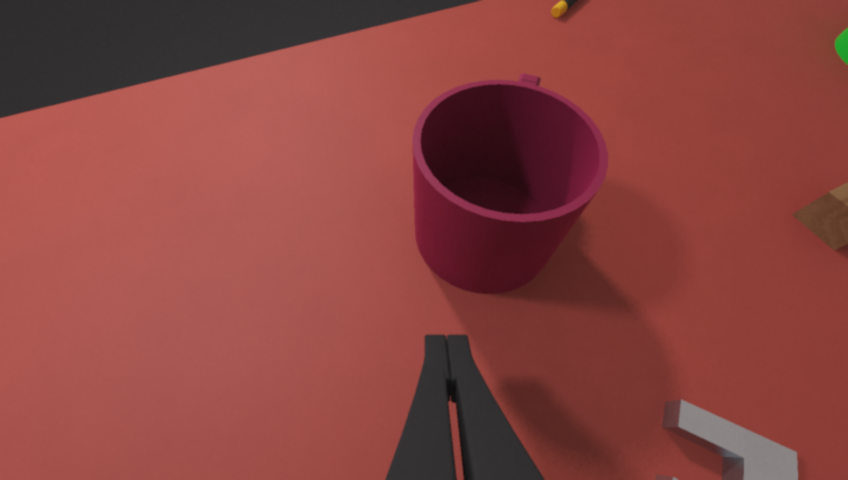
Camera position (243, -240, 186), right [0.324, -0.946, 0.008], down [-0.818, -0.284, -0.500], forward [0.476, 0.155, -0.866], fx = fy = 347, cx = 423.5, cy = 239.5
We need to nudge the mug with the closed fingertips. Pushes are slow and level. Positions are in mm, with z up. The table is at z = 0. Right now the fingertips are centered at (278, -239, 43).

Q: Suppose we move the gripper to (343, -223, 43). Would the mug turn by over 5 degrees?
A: Yes

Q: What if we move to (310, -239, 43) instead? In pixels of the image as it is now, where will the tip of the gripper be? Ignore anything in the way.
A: (467, 275)

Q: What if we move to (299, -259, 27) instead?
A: (499, 323)
